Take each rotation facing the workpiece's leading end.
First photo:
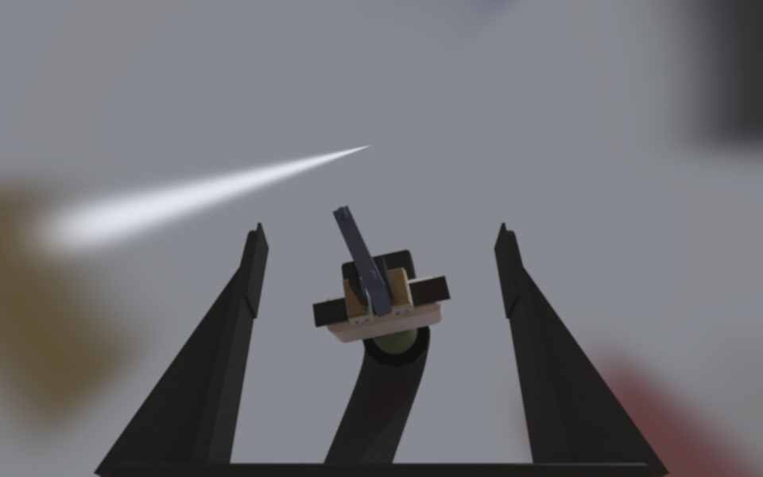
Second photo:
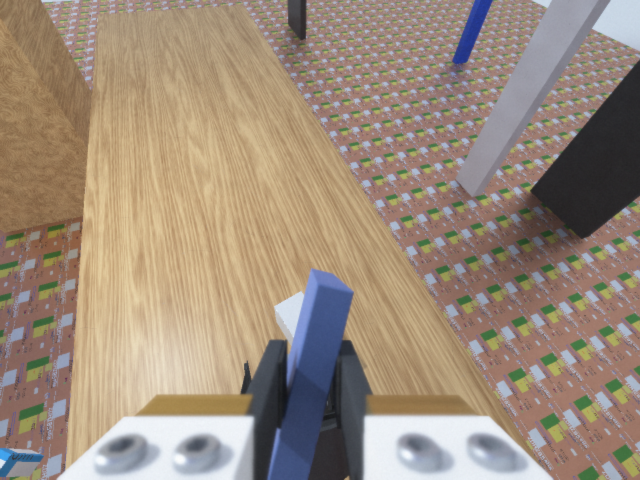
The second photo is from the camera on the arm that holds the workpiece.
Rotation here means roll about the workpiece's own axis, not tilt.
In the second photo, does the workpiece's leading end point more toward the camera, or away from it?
Away
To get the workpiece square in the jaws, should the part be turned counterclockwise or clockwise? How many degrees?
Clockwise, 13°
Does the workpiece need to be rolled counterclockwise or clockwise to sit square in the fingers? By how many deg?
Clockwise, 13°
